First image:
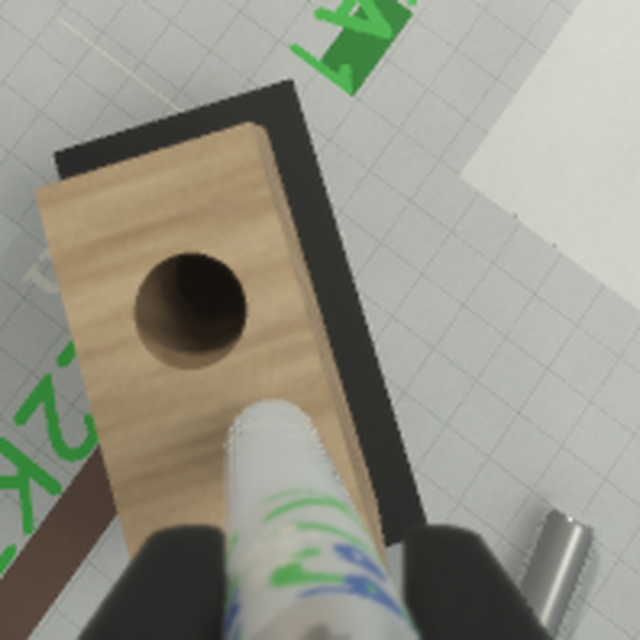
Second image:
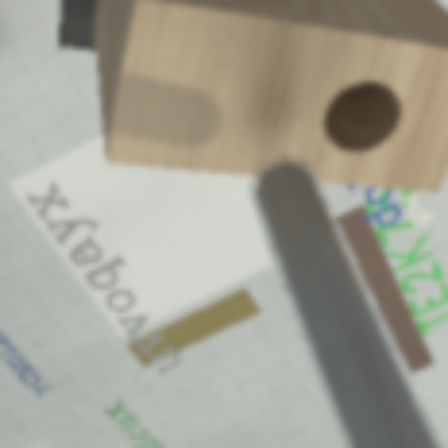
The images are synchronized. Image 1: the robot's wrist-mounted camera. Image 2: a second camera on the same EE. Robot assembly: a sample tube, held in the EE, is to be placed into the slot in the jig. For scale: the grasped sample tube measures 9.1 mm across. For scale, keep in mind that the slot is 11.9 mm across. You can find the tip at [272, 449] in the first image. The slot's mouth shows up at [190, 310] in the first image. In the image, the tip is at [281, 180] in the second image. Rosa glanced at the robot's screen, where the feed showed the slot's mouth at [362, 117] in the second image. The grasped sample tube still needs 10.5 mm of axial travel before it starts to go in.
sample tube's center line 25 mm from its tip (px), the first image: [283, 497]
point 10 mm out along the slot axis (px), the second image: [385, 154]
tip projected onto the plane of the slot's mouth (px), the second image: [264, 138]
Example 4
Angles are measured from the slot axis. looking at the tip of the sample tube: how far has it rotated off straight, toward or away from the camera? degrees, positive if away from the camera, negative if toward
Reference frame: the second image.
-5°
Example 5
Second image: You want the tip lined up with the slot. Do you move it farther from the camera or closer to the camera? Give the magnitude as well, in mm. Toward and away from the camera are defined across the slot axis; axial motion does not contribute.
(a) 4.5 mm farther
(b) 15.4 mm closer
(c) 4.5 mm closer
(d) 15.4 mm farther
a
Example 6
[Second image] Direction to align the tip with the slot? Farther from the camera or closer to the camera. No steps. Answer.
farther
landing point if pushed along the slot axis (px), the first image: [275, 426]
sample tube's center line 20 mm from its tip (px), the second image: [325, 288]
